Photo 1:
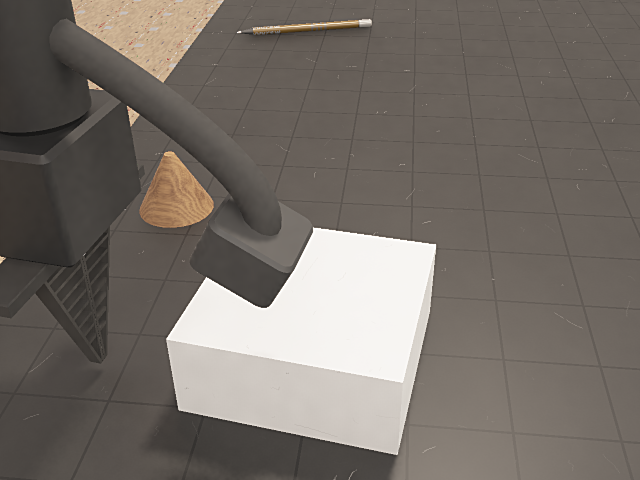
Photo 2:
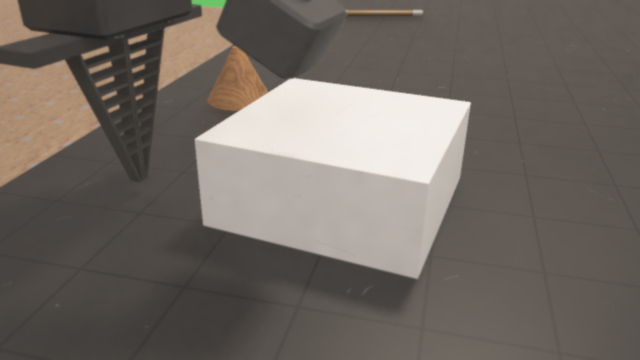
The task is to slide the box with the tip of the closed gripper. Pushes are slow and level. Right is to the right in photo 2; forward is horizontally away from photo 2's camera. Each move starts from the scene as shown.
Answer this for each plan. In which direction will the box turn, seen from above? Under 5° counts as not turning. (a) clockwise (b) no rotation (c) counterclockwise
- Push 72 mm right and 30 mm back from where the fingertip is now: c
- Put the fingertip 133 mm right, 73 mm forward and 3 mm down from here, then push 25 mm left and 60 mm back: b
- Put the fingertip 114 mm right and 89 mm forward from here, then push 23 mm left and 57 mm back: c
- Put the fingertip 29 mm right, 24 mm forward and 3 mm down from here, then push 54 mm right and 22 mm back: b
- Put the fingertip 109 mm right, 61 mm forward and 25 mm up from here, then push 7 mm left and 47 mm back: b
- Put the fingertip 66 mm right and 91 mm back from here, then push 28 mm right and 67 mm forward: b
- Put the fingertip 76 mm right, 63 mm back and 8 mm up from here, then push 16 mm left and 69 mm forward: a
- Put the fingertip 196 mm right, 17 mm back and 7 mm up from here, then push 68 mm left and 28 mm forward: c
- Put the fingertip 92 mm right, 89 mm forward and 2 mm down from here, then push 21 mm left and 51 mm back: c
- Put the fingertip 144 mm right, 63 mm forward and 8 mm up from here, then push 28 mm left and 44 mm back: b
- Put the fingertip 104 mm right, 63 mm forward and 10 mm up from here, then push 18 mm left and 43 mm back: c
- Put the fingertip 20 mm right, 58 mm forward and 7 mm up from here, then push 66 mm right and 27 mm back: a
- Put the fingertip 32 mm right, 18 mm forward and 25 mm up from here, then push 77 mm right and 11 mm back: a
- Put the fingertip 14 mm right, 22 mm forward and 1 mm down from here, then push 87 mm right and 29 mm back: b
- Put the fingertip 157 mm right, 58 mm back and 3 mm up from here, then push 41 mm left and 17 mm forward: a
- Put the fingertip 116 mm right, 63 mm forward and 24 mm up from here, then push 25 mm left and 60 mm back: c
